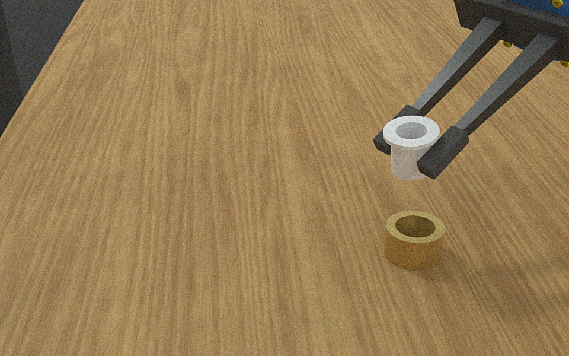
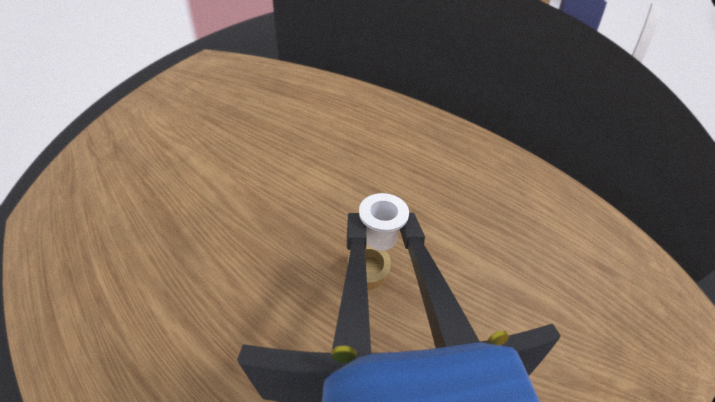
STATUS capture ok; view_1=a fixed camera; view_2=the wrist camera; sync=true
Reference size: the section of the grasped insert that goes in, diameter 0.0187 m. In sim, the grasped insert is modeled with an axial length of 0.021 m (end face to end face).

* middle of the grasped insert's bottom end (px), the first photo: [411, 168]
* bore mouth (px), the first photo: [415, 226]
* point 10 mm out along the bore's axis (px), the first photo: [416, 209]
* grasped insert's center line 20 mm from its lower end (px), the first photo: [411, 133]
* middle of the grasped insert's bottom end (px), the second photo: [380, 236]
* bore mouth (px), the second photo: [369, 262]
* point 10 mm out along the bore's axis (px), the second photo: [370, 255]
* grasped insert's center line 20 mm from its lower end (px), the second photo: [383, 212]
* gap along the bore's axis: 31.4 mm
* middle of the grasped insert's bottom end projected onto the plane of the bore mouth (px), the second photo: [375, 259]
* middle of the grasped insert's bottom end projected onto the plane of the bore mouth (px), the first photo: [406, 224]

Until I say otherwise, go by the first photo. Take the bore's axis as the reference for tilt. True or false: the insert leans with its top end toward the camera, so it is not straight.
True

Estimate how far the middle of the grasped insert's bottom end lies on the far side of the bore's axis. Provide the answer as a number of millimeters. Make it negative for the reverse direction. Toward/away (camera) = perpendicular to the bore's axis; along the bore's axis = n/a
1.0

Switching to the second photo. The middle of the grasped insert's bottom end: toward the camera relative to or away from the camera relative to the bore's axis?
away

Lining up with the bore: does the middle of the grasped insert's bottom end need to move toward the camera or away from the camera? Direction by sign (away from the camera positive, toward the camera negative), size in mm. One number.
-2.8

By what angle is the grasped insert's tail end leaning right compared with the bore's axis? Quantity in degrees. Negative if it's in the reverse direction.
-4
